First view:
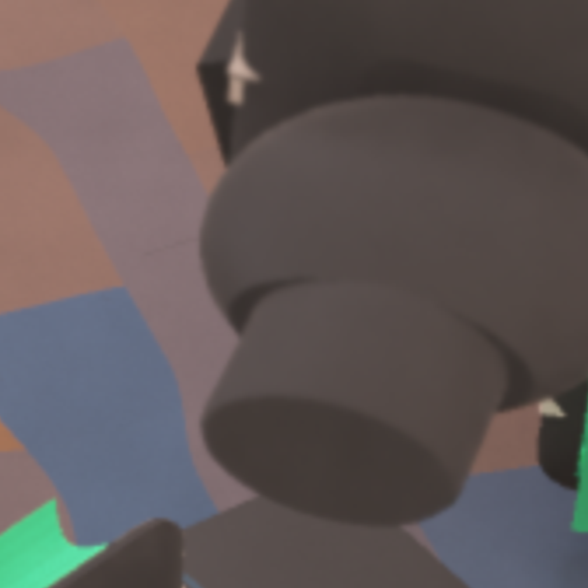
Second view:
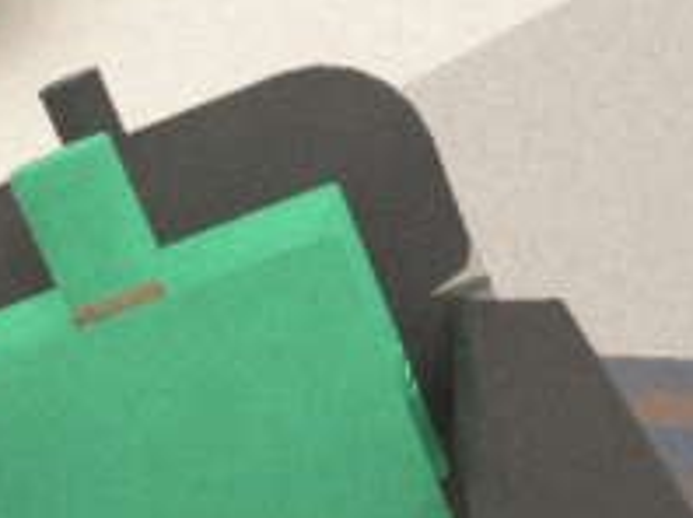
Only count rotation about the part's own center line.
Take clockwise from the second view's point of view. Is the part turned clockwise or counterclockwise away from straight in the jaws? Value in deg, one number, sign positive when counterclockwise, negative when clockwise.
20.0
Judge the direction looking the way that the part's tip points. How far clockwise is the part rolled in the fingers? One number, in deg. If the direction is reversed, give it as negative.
-20.0
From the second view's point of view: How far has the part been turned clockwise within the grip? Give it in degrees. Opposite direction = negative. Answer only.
-20.0
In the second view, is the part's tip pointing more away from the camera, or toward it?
away
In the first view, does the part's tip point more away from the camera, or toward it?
toward
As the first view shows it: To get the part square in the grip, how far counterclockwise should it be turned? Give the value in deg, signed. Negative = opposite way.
20.0
